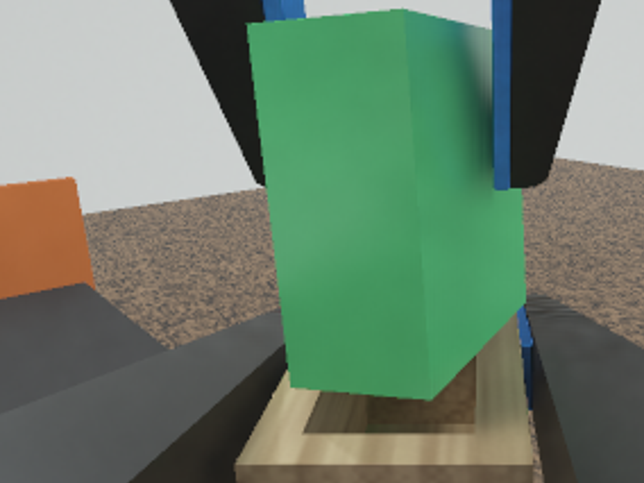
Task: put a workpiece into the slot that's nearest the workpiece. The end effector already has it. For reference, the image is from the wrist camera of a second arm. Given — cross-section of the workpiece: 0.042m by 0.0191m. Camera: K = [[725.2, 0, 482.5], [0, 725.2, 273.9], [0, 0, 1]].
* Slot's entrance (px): [406, 354]
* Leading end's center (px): [426, 338]
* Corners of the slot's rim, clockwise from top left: [359, 300], [477, 300], [475, 434], [301, 434]
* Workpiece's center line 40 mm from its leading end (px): [405, 55]
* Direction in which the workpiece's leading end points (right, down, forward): [0.05, 0.97, 0.23]
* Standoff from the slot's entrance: 3 mm
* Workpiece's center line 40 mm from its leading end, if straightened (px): [418, 55]
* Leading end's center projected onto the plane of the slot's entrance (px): [426, 354]
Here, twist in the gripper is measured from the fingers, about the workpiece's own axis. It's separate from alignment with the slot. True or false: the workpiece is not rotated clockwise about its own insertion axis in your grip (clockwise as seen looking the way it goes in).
False
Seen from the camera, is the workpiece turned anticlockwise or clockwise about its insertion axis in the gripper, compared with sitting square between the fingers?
Clockwise
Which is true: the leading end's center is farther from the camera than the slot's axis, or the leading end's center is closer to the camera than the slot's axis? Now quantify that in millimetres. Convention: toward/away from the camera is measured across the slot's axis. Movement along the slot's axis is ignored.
0 mm
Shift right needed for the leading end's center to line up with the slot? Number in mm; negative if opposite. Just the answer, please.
-3
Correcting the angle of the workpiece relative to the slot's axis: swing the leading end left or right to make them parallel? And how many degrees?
Left, 2°
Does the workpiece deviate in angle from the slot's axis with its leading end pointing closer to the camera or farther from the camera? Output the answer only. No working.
Closer
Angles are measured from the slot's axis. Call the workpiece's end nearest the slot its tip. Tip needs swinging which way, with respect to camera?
Away from the camera.
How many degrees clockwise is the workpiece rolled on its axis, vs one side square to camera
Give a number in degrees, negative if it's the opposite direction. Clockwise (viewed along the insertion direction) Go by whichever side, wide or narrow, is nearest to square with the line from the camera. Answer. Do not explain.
24
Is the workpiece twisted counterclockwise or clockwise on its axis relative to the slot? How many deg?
Clockwise, 18°
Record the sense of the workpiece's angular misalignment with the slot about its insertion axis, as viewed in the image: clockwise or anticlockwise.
clockwise
